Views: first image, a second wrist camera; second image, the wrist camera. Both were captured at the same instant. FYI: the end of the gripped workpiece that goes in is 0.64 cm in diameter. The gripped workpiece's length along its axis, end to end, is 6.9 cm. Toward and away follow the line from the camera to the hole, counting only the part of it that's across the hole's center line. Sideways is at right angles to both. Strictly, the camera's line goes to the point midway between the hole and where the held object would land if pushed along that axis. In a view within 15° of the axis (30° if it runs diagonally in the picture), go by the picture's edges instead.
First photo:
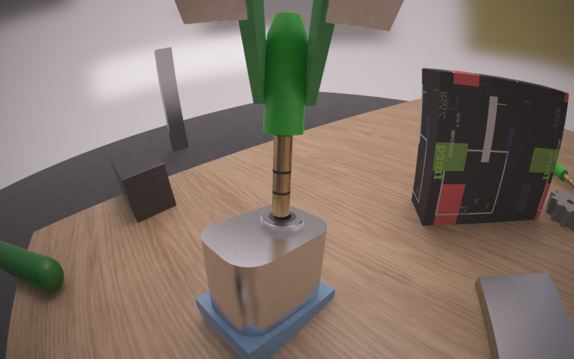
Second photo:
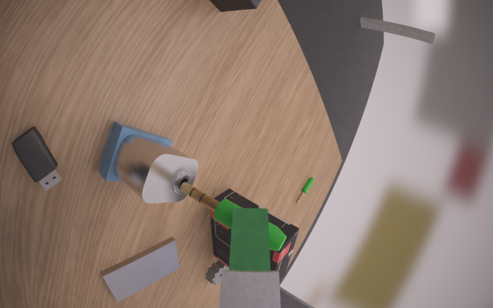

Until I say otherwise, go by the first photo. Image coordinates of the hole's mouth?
(282, 216)

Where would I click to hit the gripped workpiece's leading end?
(280, 215)

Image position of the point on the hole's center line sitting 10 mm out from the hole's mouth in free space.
(283, 191)

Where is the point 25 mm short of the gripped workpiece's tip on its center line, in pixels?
(282, 147)

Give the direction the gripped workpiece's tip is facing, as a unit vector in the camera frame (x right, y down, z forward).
[-0.04, 0.95, 0.31]

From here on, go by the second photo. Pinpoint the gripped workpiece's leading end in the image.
(182, 185)

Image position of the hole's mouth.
(184, 182)

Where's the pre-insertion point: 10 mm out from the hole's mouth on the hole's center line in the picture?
(195, 189)

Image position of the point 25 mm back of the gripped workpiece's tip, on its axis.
(213, 205)

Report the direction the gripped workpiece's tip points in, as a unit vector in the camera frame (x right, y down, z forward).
[-0.84, -0.37, 0.40]

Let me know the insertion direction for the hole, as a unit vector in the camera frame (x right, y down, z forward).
[-0.84, -0.37, 0.40]

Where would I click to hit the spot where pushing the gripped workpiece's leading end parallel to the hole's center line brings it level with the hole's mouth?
(180, 184)

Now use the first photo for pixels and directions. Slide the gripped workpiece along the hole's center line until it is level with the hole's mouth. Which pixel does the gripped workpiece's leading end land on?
(280, 219)

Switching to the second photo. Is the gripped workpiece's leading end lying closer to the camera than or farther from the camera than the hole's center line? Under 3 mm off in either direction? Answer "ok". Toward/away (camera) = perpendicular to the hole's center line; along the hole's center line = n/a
ok

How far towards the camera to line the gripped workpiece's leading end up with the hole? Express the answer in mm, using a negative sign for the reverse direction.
-1.8
